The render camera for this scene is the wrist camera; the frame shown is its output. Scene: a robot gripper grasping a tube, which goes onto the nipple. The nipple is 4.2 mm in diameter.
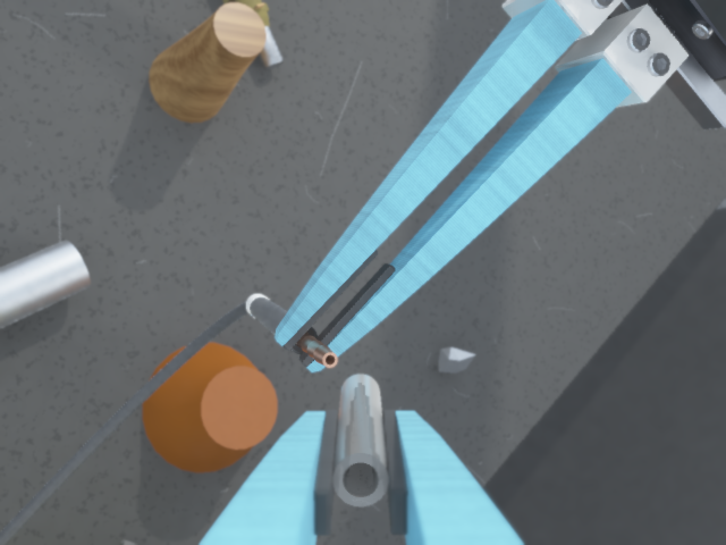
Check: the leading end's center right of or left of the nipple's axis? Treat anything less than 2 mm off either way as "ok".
ok

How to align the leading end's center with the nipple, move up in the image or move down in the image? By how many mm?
Up, 2.1 mm

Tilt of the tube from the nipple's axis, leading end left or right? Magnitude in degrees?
Right, 15°

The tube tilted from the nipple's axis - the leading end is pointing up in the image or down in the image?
Up

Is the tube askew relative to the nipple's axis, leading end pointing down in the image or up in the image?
Up
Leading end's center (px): (360, 392)
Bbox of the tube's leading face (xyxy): [341, 373, 379, 411]
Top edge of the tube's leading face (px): (360, 373)
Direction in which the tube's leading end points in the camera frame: [-0.02, -0.10, 0.99]
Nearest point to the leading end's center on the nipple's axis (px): (358, 381)
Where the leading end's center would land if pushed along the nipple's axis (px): (331, 369)
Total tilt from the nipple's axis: 16°
